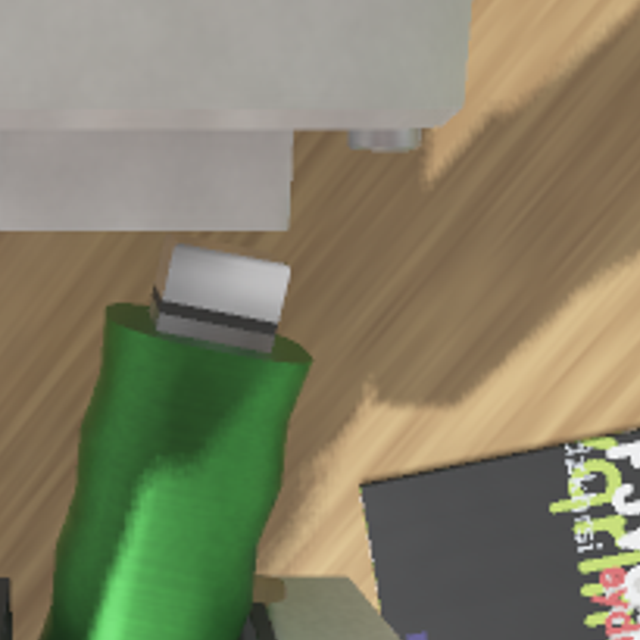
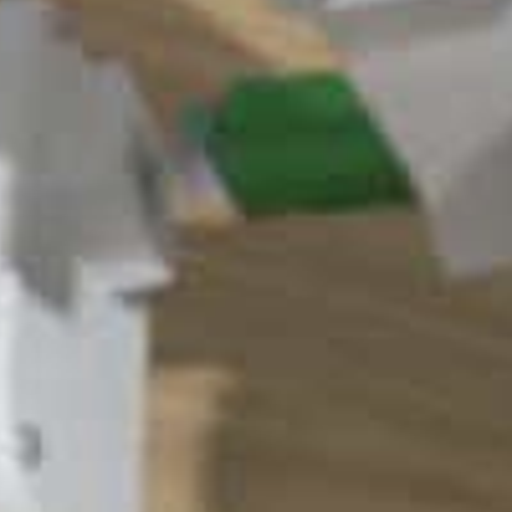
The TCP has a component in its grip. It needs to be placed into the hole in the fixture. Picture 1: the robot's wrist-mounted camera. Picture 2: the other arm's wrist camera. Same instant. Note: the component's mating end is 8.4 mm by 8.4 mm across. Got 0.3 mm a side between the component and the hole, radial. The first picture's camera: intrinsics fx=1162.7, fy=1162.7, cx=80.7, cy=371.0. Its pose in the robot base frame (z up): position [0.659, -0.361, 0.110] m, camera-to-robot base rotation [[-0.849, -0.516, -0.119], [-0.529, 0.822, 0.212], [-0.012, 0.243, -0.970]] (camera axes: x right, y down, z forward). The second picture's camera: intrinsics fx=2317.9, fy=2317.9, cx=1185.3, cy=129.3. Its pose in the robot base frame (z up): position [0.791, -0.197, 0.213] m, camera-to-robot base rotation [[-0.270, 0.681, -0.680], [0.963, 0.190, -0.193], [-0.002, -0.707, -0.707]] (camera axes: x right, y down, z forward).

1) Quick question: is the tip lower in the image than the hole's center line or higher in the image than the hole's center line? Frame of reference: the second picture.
higher

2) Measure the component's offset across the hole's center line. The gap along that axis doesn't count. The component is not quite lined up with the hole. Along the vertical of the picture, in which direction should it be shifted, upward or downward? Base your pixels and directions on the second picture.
Downward

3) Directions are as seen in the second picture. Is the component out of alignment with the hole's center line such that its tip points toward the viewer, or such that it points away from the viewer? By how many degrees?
away, 9.7 degrees

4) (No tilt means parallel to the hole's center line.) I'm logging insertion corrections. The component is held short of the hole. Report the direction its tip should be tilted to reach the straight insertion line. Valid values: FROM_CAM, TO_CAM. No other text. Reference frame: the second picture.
TO_CAM

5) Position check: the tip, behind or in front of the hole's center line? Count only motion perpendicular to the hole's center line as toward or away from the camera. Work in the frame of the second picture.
behind

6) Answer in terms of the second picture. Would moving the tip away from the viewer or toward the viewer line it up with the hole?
toward

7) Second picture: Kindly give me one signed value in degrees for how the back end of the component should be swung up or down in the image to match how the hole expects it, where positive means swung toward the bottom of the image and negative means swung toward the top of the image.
-6.3°

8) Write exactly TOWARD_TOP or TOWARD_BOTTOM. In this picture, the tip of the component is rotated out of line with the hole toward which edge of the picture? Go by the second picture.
TOWARD_TOP
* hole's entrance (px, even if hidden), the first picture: (137, 214)
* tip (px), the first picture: (226, 247)
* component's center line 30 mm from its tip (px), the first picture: (140, 621)
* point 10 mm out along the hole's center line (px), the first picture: (135, 356)
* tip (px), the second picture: (187, 153)
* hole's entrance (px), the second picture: (145, 171)
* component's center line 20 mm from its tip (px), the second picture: (365, 139)
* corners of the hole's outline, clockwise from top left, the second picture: (133, 114), (159, 171), (157, 227), (131, 170)
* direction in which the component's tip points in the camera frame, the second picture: [-1.00, 0.08, -0.04]
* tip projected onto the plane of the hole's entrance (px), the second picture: (160, 159)
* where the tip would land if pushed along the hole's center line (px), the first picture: (227, 207)

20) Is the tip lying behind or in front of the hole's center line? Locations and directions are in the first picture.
behind

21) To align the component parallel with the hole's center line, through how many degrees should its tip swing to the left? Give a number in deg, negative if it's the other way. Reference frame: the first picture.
11.2
